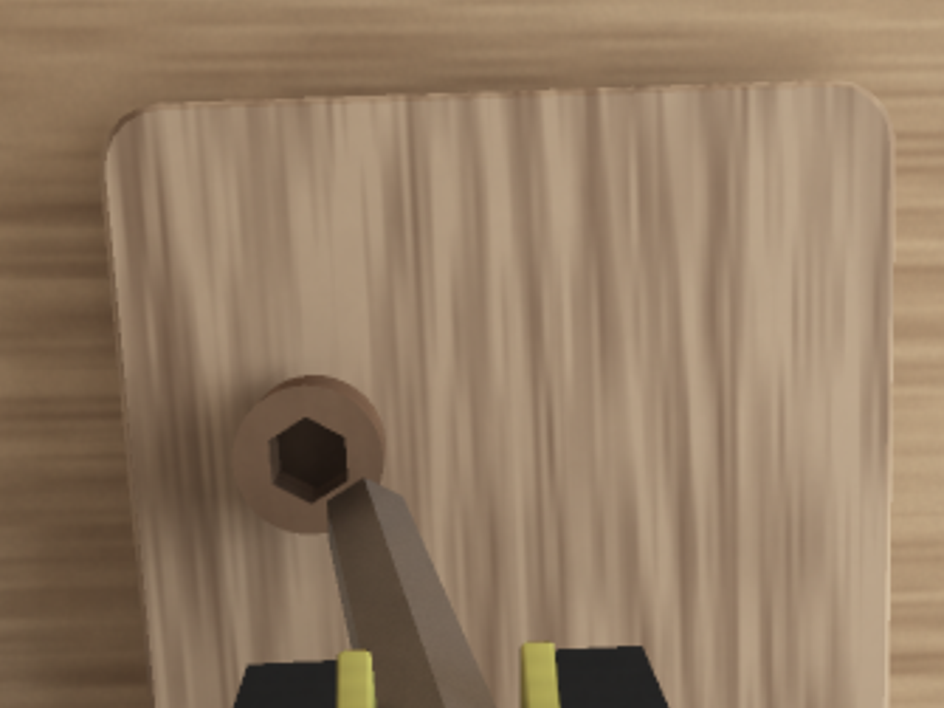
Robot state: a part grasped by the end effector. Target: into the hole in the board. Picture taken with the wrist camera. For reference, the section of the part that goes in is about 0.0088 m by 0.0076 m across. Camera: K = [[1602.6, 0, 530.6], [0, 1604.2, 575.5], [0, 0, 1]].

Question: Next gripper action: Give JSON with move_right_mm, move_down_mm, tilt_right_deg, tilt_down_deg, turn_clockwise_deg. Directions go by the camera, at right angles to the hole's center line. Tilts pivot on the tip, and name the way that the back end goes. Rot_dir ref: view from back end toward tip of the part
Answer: {"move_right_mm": -6.3, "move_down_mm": -4.4, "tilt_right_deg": -6, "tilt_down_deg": -3, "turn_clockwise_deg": 0}
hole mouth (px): (308, 460)
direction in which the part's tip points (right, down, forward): [-0.17, -0.26, 0.95]
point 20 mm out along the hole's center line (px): (292, 492)

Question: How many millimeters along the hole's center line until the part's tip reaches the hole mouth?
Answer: Unclear when looking along the axis: roughly 0 to 17 mm. A look from the side would help.
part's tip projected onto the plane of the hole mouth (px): (369, 501)
